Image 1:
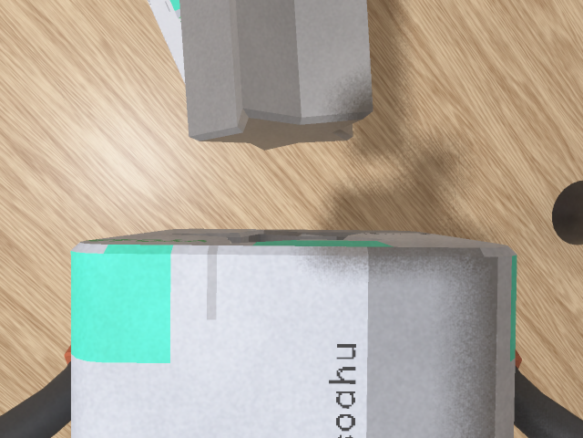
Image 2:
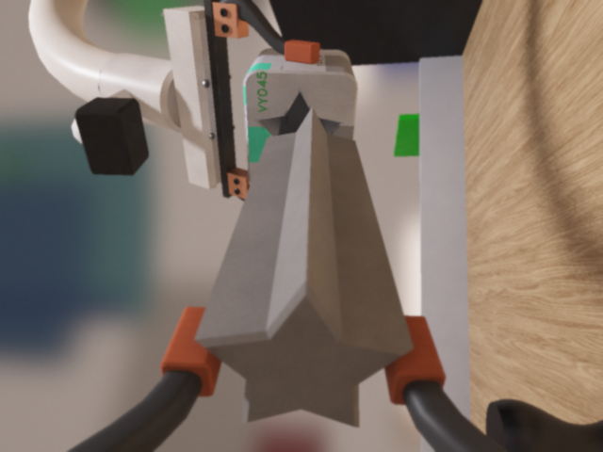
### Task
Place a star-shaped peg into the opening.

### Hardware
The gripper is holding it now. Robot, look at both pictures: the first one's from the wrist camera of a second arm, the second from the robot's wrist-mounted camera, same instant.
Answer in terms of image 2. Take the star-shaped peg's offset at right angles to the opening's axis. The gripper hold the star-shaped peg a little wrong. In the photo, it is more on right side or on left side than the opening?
Right side
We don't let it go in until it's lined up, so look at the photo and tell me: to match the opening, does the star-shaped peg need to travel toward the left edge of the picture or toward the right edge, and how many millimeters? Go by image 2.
Toward the left edge, 6.7 mm
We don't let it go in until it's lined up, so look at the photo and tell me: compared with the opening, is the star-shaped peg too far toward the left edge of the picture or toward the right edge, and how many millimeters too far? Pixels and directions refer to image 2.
Toward the right edge, 6.7 mm
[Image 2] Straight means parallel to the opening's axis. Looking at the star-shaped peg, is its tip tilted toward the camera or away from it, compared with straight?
away
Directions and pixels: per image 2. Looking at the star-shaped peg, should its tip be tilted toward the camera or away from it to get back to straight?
toward
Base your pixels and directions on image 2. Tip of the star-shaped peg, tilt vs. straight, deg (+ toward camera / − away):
-4°
